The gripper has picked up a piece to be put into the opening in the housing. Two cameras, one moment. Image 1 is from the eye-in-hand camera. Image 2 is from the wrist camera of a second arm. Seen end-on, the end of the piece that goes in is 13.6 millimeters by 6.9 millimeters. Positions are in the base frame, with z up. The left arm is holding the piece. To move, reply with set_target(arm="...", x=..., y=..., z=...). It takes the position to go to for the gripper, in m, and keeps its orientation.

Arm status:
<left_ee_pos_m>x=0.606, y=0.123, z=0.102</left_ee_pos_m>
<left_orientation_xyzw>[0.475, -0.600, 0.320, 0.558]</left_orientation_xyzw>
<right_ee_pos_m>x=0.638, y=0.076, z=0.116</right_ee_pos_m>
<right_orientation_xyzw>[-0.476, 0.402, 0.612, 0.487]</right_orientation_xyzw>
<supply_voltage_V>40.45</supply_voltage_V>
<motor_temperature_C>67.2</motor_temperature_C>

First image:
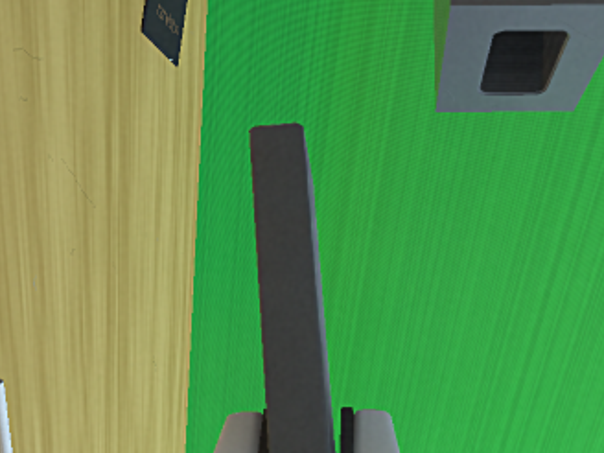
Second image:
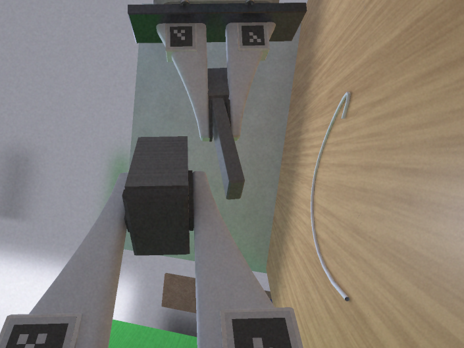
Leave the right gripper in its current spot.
set_target(arm="right", x=0.638, y=0.076, z=0.116)
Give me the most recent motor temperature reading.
67.2 C
